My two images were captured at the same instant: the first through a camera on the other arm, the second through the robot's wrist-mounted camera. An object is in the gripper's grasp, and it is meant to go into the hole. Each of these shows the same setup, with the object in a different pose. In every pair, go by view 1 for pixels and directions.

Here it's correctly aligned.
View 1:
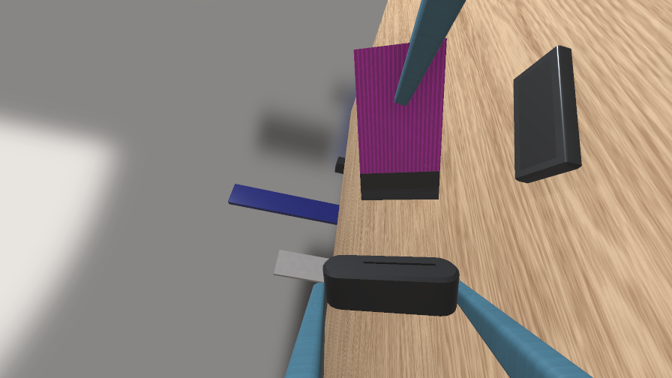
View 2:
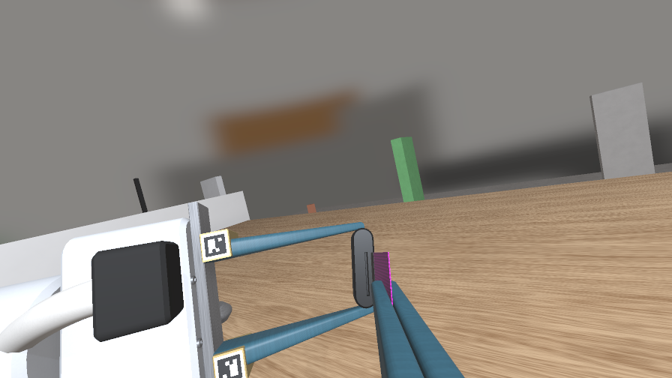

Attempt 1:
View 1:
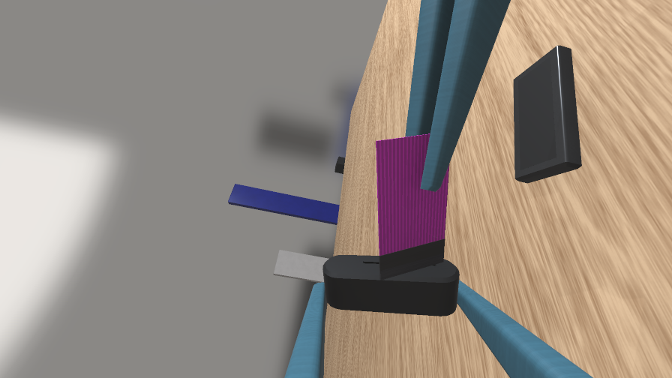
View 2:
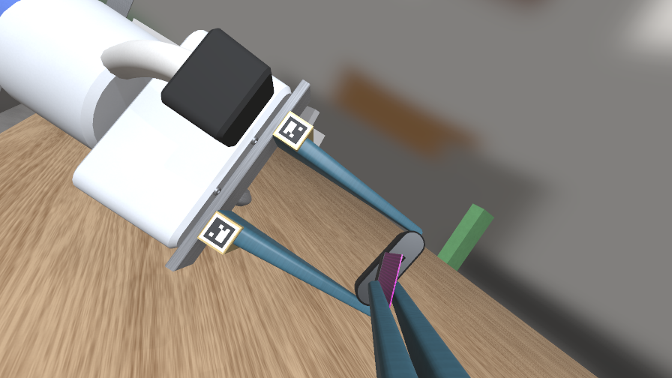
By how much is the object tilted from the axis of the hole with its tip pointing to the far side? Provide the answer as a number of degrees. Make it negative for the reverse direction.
0
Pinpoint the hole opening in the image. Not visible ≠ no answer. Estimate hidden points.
(398, 263)

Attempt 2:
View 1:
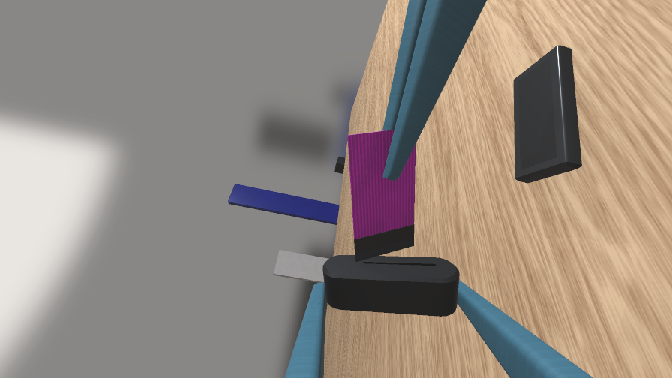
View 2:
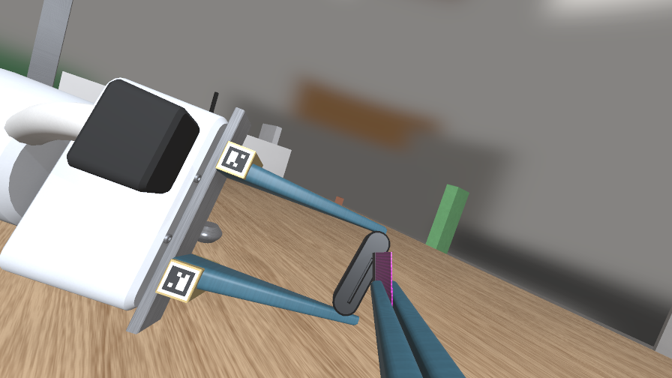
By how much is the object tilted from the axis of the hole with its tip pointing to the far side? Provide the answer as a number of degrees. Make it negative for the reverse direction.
0
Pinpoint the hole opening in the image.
(398, 263)

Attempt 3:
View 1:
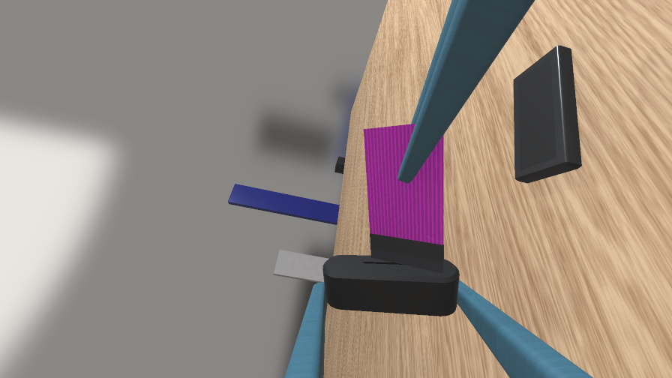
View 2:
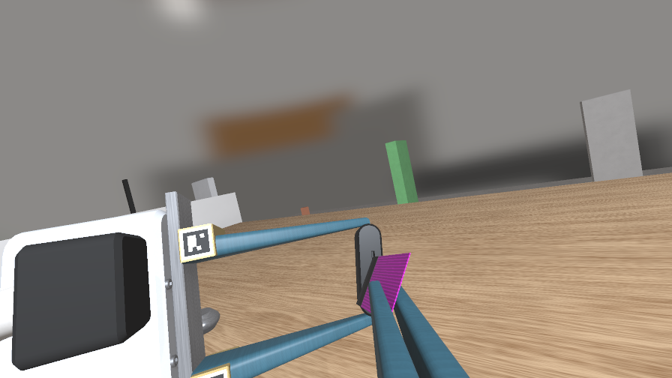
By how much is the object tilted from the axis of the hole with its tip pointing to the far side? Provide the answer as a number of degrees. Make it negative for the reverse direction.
-7
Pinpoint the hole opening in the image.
(398, 263)

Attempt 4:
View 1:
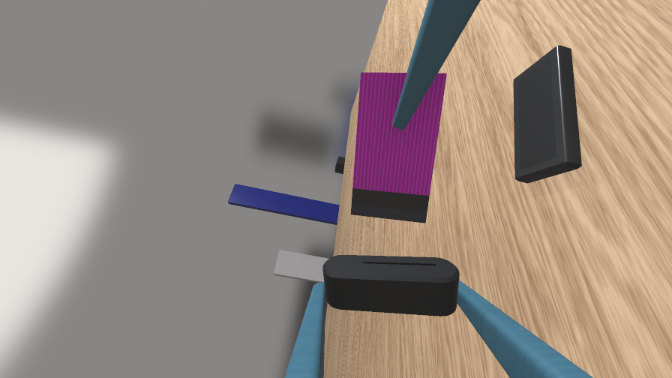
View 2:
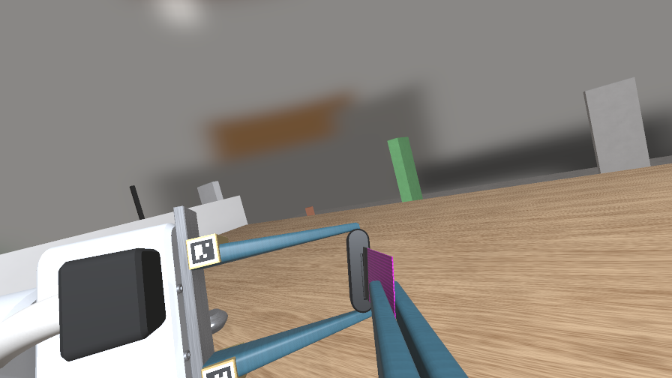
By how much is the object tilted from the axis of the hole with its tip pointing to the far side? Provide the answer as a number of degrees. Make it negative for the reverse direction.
-7
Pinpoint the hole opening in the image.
(398, 263)
